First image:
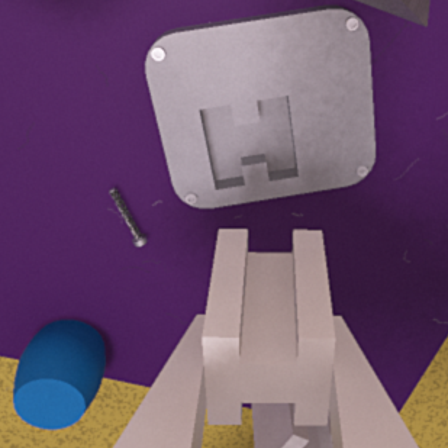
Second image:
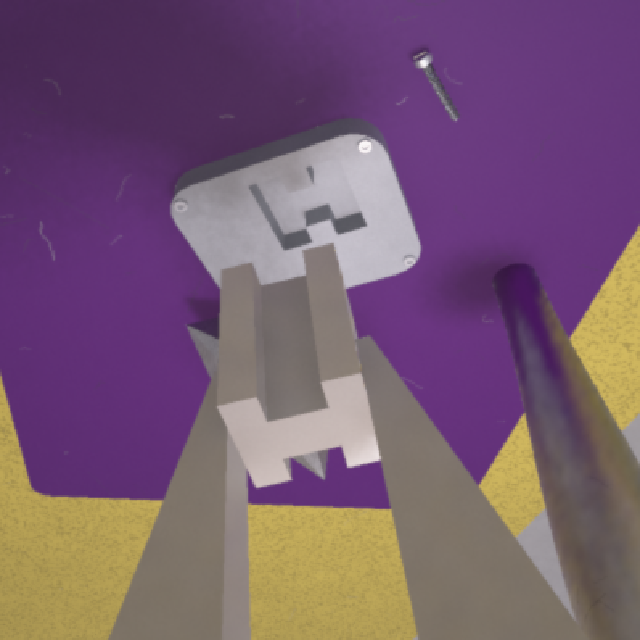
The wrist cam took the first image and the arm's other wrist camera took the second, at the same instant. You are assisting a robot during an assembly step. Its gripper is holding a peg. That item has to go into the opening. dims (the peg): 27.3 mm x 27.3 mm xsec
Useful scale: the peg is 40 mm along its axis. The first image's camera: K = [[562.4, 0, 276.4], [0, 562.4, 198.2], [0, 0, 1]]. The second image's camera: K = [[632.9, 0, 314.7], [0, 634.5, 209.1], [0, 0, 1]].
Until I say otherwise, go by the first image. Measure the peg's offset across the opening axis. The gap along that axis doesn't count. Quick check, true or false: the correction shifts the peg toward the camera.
True

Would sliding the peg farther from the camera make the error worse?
Yes

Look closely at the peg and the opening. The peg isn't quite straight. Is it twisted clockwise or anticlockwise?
clockwise

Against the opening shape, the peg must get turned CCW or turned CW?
CCW

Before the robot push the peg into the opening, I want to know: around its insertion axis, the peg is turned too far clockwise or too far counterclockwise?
Too far clockwise

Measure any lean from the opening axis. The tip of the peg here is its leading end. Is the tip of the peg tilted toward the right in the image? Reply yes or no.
yes

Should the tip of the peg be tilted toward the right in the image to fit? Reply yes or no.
no

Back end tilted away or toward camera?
away
